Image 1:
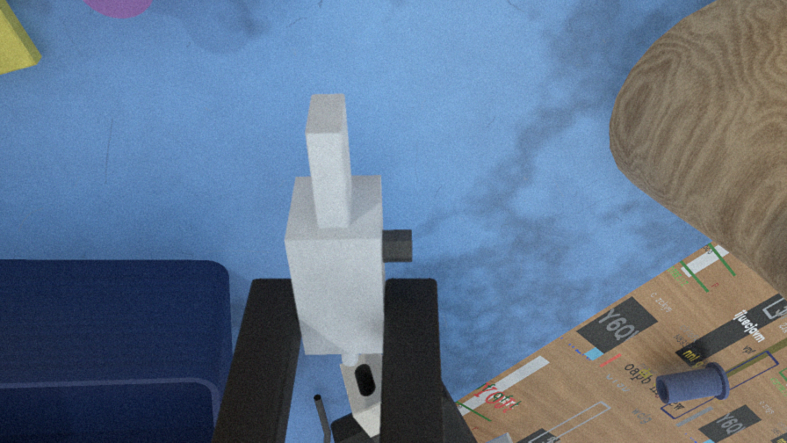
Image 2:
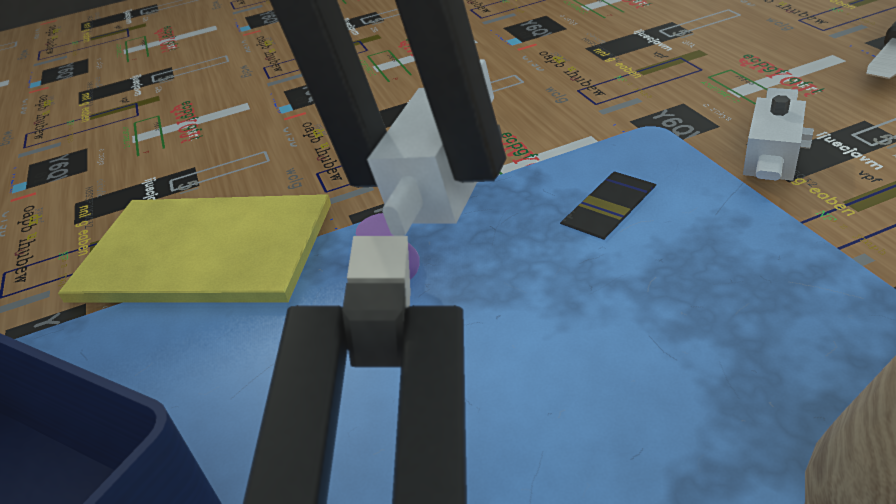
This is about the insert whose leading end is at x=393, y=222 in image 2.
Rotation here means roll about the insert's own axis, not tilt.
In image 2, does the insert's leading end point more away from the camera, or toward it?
Toward
